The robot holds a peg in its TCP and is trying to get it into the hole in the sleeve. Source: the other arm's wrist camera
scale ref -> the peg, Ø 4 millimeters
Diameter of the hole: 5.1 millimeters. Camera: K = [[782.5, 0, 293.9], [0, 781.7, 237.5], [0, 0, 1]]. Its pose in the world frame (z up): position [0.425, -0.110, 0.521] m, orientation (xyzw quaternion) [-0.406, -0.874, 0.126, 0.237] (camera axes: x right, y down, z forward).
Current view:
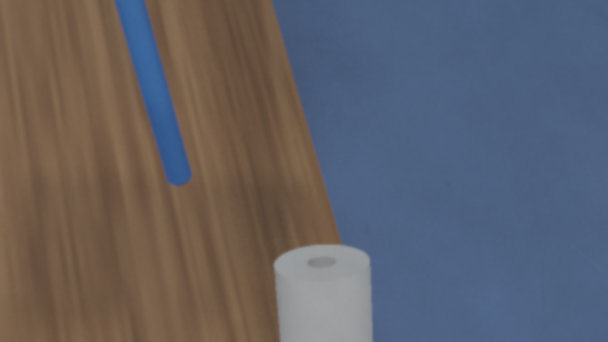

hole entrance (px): (321, 262)
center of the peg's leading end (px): (180, 181)
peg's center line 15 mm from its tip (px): (156, 95)
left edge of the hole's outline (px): (307, 263)
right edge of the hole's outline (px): (336, 260)
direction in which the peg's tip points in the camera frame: [0.16, 0.81, 0.57]
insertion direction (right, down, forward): [0.07, 0.93, 0.35]
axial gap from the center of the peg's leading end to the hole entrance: 18.3 mm
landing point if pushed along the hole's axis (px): (193, 286)

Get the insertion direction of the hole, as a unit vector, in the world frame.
[0.39, 0.64, -0.67]

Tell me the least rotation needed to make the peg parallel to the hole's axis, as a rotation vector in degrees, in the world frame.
[5, -12, -9]

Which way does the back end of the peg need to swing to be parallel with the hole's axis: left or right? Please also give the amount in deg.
6 degrees right

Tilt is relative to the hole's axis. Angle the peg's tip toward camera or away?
toward

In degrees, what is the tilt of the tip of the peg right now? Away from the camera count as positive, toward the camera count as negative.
+14°

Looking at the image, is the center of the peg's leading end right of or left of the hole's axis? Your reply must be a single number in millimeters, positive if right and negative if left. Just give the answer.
-22.1

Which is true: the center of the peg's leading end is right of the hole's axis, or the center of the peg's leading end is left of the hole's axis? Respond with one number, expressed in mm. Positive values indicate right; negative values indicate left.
-22.1

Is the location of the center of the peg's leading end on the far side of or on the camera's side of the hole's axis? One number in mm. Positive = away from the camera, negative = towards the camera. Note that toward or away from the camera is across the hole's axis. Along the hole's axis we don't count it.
-5.4
